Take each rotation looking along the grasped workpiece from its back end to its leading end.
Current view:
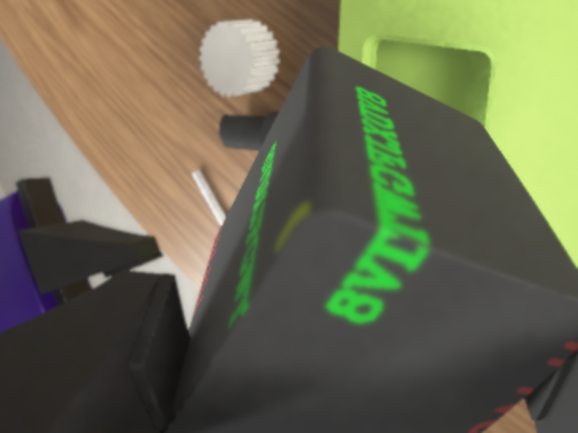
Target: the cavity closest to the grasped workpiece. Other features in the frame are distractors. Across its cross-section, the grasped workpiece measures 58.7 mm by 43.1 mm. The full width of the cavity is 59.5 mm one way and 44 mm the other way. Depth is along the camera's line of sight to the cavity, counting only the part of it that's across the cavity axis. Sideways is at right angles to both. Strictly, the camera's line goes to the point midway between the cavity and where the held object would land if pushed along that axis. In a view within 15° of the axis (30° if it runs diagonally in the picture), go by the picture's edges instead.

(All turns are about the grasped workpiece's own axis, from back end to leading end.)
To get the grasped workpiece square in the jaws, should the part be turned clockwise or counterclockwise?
Counterclockwise
